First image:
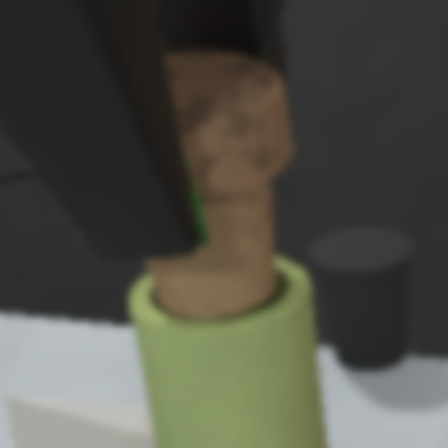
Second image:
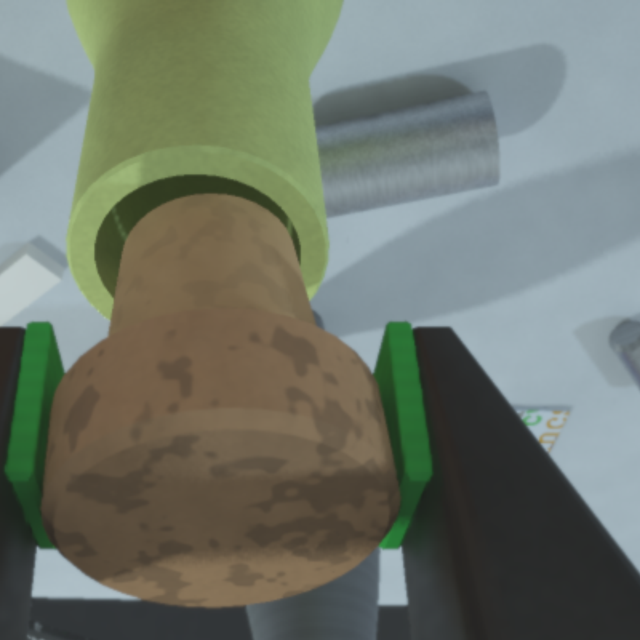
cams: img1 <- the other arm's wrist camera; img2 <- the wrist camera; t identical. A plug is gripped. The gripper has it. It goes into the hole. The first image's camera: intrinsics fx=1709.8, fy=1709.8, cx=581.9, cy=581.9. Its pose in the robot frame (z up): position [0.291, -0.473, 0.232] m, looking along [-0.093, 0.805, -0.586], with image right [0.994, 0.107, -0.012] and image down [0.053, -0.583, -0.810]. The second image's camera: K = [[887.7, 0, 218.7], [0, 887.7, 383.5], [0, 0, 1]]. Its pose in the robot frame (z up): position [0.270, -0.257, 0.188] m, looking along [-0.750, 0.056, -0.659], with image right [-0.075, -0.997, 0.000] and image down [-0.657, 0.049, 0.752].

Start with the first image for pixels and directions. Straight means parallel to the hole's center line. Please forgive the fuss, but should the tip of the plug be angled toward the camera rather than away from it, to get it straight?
Yes
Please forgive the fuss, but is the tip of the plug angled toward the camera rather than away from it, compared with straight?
No
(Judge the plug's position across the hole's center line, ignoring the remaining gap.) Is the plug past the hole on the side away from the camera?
No
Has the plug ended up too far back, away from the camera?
No
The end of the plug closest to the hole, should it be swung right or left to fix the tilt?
It should be swung left.
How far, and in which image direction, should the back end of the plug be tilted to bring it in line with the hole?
2° to the right
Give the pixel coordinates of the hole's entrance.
(219, 288)
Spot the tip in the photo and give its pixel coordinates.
(216, 288)
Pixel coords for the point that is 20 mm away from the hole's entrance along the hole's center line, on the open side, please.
(200, 159)
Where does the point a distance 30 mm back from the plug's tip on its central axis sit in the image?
(180, 92)
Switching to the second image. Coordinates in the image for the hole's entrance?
(197, 260)
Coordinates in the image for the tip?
(208, 263)
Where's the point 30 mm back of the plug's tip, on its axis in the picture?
(221, 523)
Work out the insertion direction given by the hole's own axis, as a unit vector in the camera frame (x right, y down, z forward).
[0.00, -0.75, 0.66]
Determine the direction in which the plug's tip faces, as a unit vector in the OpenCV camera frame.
[-0.04, -0.76, 0.65]
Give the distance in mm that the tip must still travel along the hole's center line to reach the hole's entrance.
0.5 mm
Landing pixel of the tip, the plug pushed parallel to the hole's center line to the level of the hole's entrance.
(208, 260)
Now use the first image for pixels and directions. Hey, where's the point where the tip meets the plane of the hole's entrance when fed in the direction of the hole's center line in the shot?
(217, 292)
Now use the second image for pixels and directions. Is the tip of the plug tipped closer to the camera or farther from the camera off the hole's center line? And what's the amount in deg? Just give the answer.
Closer, 1°
